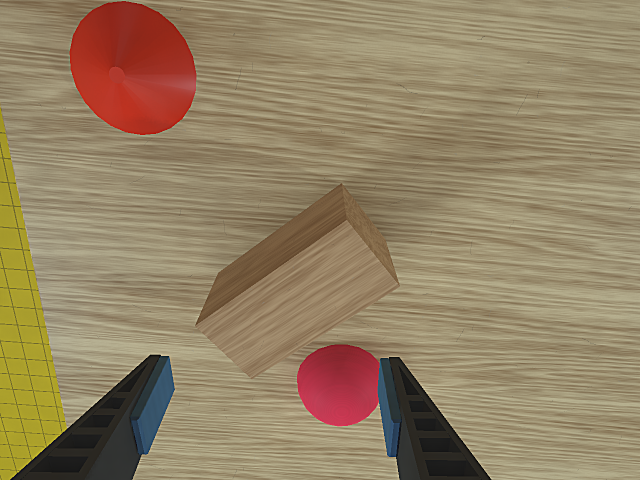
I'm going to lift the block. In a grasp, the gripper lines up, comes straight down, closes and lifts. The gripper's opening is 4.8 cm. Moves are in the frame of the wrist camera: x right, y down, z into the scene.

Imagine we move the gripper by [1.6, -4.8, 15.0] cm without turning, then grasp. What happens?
It slips out as the fingers close.
